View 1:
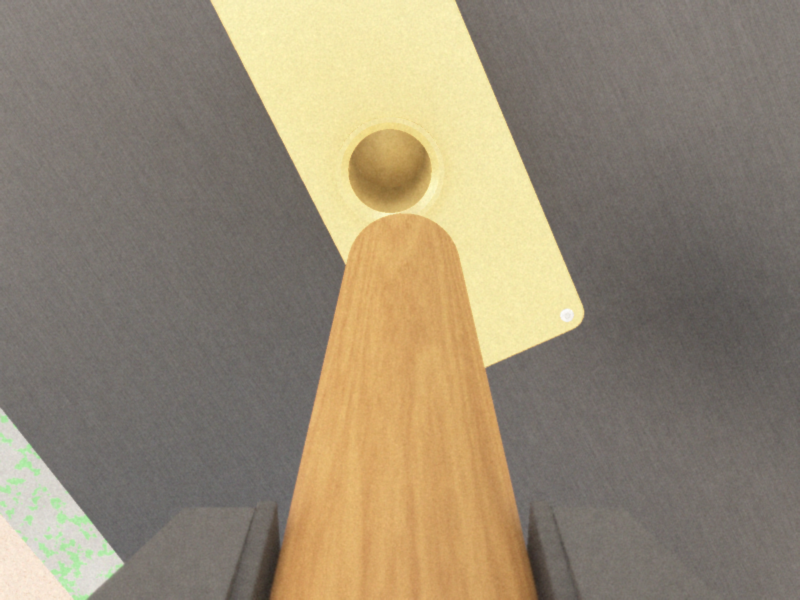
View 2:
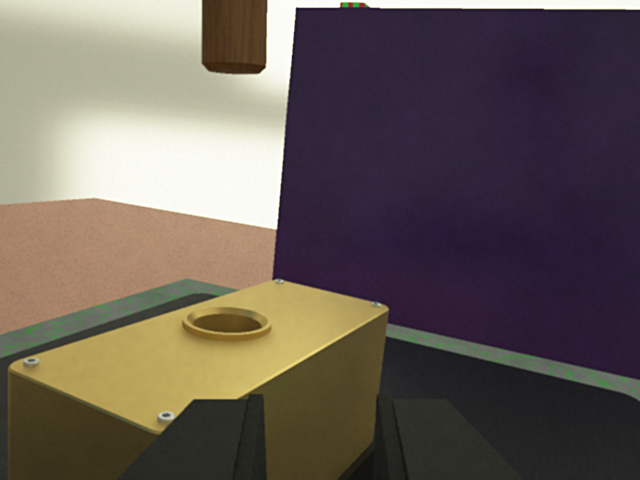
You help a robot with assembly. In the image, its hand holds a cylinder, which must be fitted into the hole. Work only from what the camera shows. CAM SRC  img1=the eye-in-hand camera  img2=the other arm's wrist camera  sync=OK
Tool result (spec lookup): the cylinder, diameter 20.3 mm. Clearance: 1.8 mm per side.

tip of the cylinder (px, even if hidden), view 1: (403, 264)
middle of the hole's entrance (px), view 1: (390, 172)
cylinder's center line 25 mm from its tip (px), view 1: (403, 316)
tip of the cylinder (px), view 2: (234, 72)
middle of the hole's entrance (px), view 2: (227, 319)
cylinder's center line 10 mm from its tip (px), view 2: (234, 39)
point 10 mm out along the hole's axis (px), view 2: (229, 291)
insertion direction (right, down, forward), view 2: [-0.10, 0.98, 0.18]
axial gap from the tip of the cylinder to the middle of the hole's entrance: 83 mm
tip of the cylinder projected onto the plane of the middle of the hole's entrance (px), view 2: (217, 322)
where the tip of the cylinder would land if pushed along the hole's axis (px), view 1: (396, 190)

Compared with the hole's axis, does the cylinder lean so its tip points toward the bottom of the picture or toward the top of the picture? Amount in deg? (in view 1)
3° up

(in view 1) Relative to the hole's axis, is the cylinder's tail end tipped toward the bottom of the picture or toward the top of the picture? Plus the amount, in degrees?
3° down

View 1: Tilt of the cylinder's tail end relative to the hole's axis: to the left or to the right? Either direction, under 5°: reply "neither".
neither

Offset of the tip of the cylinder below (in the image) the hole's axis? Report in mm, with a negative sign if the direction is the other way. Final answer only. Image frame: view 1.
+5

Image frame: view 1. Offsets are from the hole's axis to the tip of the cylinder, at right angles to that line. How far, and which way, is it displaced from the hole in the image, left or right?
2 mm right

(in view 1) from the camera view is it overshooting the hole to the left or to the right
to the right
